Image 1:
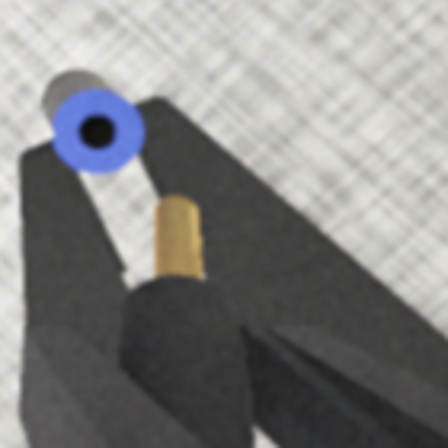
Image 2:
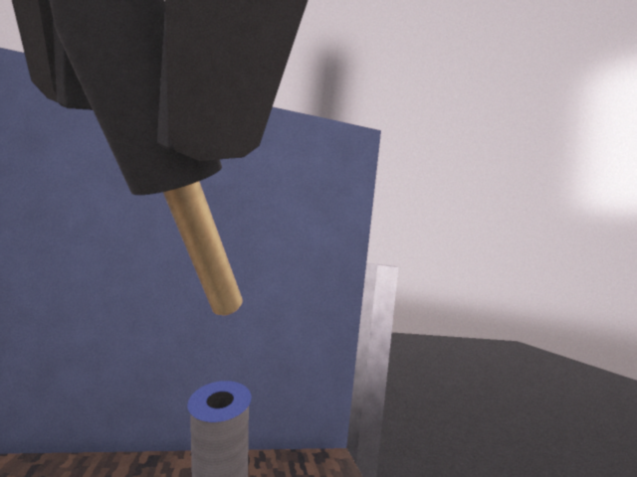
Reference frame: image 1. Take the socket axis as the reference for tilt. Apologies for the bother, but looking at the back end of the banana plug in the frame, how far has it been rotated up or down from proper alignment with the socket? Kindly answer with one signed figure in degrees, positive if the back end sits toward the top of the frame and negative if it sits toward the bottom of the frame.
-19°

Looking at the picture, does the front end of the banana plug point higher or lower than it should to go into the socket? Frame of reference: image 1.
higher

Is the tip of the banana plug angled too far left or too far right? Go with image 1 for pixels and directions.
Too far right

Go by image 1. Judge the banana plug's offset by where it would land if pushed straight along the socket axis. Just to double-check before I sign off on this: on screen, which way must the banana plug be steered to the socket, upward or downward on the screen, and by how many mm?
Upward, 4 mm

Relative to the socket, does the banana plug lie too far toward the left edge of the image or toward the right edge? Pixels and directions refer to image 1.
It lies too far toward the right edge.
